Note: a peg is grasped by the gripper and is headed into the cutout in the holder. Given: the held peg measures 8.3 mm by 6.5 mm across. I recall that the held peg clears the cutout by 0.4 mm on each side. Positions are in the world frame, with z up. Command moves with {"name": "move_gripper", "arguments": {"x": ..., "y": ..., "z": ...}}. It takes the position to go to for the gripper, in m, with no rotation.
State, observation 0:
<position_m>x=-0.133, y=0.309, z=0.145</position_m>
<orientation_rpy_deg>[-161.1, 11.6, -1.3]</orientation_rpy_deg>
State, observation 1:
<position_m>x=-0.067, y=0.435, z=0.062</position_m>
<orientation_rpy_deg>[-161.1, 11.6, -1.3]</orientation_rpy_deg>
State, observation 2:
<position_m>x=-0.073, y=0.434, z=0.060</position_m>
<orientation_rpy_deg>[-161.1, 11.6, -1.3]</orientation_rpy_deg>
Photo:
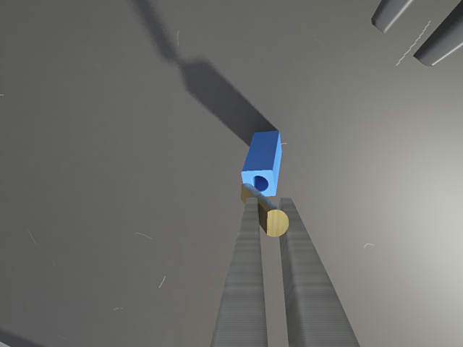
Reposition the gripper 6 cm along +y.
{"name": "move_gripper", "arguments": {"x": -0.073, "y": 0.494, "z": 0.060}}
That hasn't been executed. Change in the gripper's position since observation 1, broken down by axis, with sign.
x=-0.006, y=-0.001, z=-0.002
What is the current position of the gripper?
x=-0.073, y=0.434, z=0.060
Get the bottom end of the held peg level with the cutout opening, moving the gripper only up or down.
{"name": "move_gripper", "arguments": {"x": -0.073, "y": 0.434, "z": 0.052}}
